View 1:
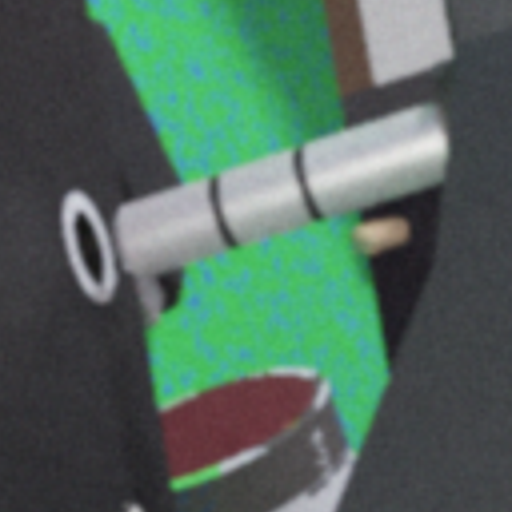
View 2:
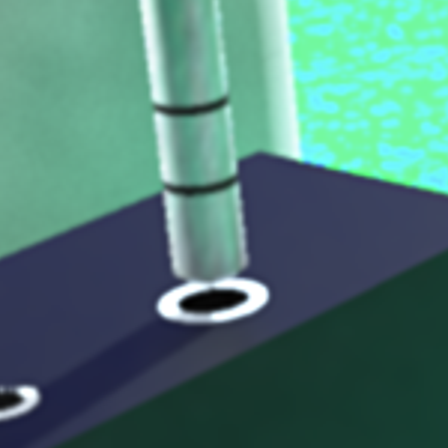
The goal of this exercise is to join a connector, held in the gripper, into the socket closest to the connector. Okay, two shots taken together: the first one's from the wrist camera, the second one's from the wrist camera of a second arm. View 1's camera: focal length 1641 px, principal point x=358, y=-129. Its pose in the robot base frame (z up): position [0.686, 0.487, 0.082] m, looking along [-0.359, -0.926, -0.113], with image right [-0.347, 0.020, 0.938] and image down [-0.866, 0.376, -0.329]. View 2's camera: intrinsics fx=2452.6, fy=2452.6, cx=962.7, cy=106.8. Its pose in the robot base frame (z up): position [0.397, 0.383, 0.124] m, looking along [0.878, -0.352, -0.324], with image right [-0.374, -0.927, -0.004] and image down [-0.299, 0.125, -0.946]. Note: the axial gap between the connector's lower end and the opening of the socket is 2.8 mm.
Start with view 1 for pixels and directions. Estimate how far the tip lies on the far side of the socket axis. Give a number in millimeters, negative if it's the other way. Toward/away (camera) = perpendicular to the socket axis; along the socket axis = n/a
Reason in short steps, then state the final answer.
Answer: View 1: tip at x=124, y=245, socket at x=89, y=247
View 2: tip at x=211, y=276, socket at x=213, y=300
Let g be the gap along the axis, d the offset away from view 1's camera, and s the offset downward in view 1
s ≈ 0.7 mm
In view 1 it looks 2.8 mm out along the axis: 0.94 g + 0.33 d = 2.8
In view 2 it looks 0.1 mm across the axis (right is positive): 0.89 d - 0.46 s = 0.1
Solving: g = 2.8 mm, d = 0.5 mm
=> 0.5
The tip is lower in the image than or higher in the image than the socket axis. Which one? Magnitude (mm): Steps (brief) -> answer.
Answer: Tip at x=124, y=245, socket at x=89, y=247
Gap along the axis ≈ 2.8 mm
Pushed straight in, it lands at x=93, y=255
Its miss has a component of 8.8 px toward the bottom of the picture
Scale that way ≈ 11.89 px/mm
Offset = 8.8 / 11.89 = 0.7 mm
=> lower, 0.7 mm
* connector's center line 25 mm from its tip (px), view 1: x=401, y=154
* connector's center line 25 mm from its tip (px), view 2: x=181, y=14
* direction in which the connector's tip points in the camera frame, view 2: [0.01, 0.95, 0.32]
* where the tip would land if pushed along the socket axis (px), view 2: x=214, y=304
